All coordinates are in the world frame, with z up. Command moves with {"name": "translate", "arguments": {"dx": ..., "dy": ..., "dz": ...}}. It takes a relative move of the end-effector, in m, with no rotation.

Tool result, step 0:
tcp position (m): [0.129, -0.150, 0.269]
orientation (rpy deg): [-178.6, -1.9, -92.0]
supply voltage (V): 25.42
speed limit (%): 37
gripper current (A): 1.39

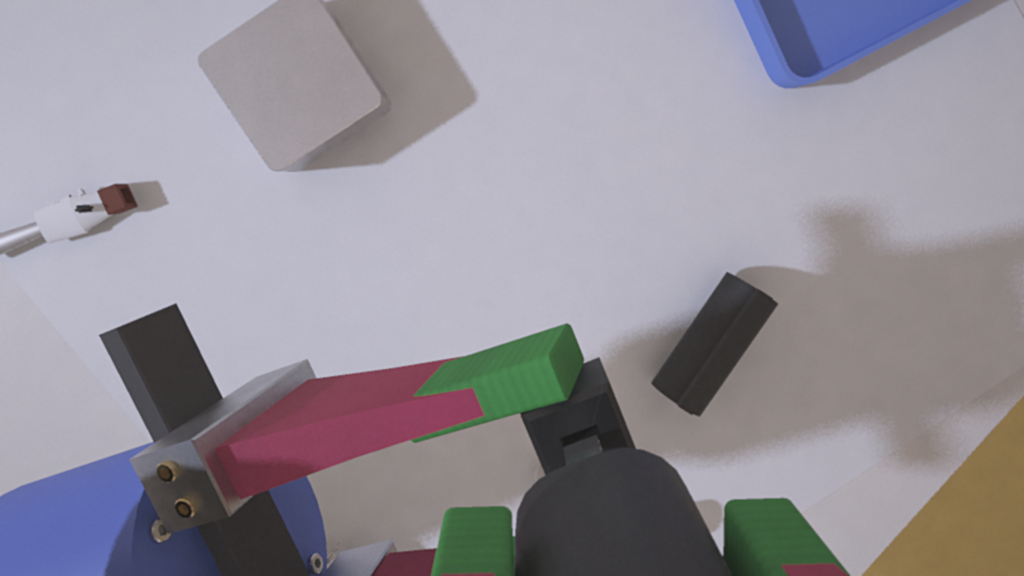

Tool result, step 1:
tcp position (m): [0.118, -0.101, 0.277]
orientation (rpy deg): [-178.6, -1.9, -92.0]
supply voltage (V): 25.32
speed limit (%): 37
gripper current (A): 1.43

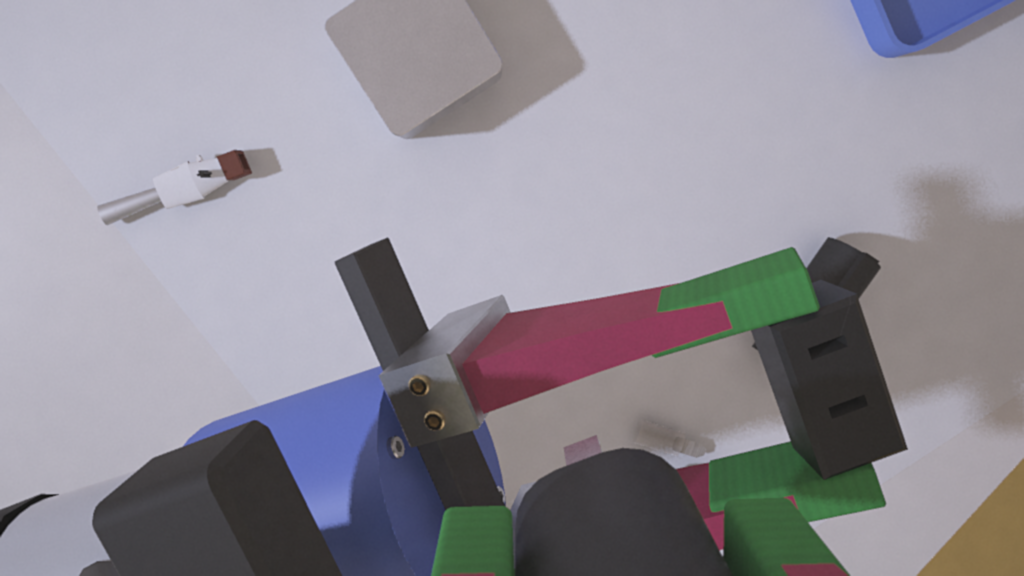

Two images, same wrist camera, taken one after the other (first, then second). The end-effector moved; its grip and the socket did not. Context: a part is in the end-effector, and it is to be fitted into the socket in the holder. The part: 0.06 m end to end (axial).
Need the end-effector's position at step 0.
[0.129, -0.150, 0.269]
